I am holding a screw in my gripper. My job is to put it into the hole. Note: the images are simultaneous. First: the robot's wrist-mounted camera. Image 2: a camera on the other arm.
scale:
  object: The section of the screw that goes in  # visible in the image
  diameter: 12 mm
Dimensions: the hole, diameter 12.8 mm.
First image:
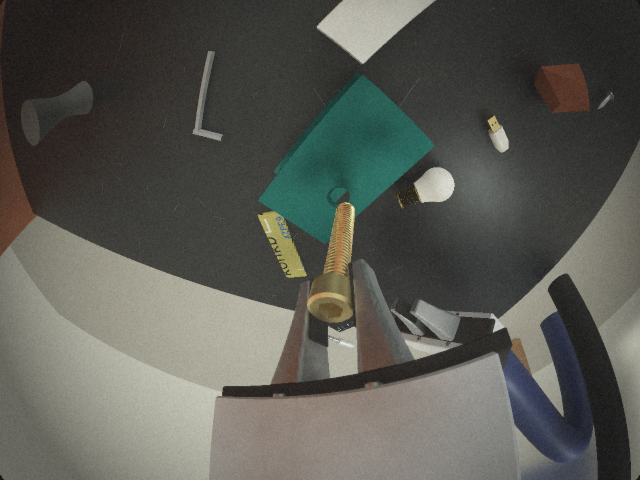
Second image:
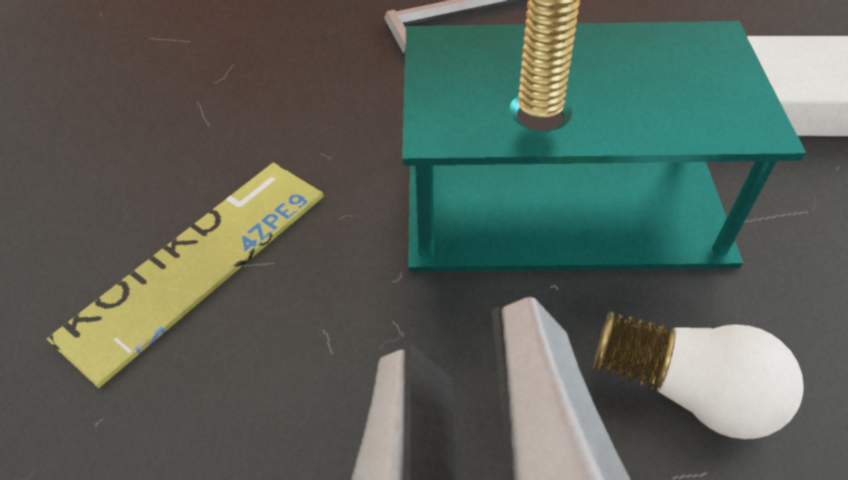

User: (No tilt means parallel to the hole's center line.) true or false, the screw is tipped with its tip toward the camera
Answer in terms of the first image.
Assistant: false
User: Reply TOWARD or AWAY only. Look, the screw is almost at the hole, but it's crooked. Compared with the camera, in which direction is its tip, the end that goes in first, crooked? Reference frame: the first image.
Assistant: AWAY
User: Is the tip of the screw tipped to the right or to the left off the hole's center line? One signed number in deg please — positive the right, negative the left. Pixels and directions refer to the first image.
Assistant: +5
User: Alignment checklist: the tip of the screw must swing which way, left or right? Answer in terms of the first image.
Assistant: left
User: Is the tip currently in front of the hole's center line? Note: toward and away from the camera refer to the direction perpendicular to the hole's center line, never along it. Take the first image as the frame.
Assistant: no
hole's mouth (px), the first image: (340, 197)
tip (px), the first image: (345, 210)
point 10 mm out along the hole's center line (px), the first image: (340, 206)
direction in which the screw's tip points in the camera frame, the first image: [0.16, -0.59, 0.79]
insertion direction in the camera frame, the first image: [0.07, -0.65, 0.76]
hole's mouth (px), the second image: (540, 110)
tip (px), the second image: (540, 105)
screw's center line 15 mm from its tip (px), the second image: (547, 53)
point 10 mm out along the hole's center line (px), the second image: (545, 81)
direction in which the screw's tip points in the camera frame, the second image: [0.01, 0.71, 0.70]
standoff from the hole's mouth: 6.9 mm
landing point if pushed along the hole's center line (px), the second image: (537, 125)
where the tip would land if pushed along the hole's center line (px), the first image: (345, 204)
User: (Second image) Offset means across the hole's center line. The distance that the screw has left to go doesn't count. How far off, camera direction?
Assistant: 6.2 mm too close to the camera.
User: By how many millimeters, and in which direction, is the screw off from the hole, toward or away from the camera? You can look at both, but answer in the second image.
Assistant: 6.2 mm toward the camera
